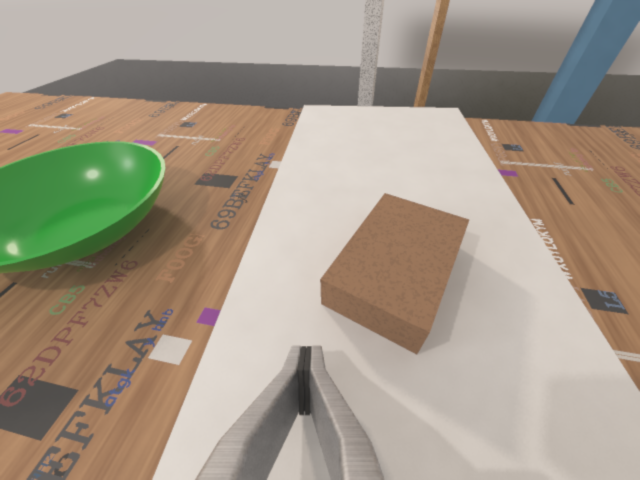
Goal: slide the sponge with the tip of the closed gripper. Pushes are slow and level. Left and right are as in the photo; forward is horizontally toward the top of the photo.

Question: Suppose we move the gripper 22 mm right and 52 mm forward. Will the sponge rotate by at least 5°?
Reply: Yes.
